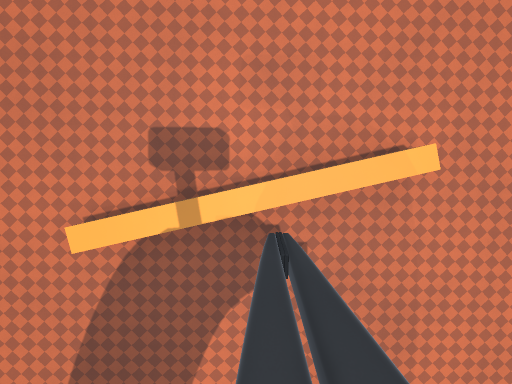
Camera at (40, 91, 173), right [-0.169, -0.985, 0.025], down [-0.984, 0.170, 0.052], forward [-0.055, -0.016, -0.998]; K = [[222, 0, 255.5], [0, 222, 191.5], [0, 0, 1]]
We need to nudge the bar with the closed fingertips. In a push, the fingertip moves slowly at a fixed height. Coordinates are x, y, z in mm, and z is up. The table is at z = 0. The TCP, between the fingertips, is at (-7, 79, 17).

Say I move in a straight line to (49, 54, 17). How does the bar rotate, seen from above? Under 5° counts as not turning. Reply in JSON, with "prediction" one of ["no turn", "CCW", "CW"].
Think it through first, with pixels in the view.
The push goes from (278, 242) to (299, 158).
In the view, it goes mostly up.
The center of mass is at (254, 196).
The push's line passes right of the center of mass.
Pushing up, right of the center of mass, turns it counterclockwise.
Answer: {"prediction": "CCW"}

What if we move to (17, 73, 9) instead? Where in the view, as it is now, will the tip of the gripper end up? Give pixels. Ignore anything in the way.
(278, 206)

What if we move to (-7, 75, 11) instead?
(281, 239)
